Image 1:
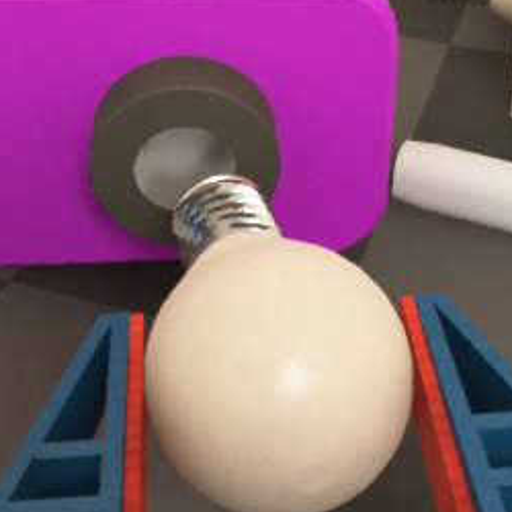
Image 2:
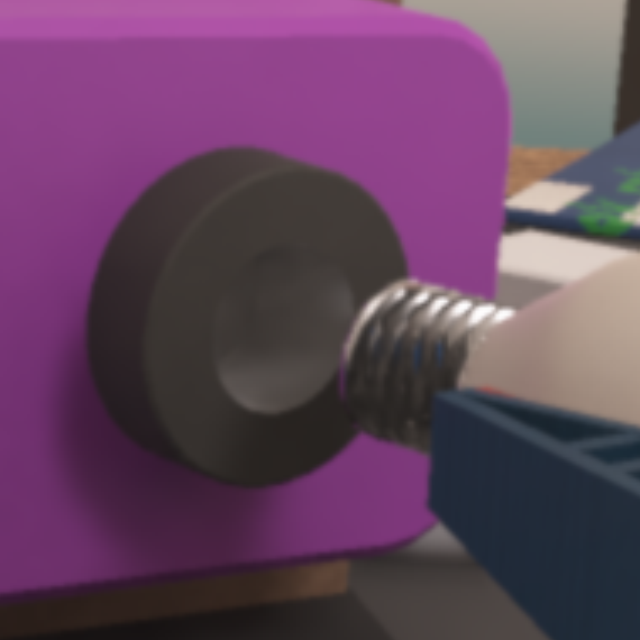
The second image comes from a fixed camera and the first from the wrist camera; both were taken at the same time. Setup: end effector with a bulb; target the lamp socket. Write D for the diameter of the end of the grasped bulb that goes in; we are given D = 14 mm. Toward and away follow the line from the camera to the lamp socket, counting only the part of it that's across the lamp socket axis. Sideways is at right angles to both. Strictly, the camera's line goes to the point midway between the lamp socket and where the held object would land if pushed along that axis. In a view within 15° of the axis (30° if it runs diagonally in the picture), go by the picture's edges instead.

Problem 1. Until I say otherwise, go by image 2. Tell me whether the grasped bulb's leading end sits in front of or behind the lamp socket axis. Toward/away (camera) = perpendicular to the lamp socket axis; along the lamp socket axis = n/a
Behind
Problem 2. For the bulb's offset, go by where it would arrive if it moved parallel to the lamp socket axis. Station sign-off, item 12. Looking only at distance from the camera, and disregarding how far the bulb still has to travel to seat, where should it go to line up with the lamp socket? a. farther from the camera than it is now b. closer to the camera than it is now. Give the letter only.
b
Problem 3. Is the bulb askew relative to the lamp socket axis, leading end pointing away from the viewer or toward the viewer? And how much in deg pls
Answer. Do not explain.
Toward, 9 deg
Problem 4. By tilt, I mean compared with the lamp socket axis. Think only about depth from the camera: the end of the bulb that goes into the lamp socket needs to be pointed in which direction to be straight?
Away from the camera
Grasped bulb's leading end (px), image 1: (219, 212)
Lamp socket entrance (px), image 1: (185, 170)
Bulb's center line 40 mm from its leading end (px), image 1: (296, 426)
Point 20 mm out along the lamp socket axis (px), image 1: (187, 256)
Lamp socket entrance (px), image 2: (283, 327)
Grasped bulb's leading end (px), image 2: (392, 358)
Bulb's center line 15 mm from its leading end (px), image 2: (525, 396)
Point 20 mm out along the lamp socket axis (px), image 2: (427, 380)
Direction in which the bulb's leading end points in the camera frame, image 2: [-0.78, -0.11, 0.62]
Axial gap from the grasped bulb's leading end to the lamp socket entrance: 9 mm
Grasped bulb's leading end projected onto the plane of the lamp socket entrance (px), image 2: (326, 334)
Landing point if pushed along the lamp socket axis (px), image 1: (216, 174)
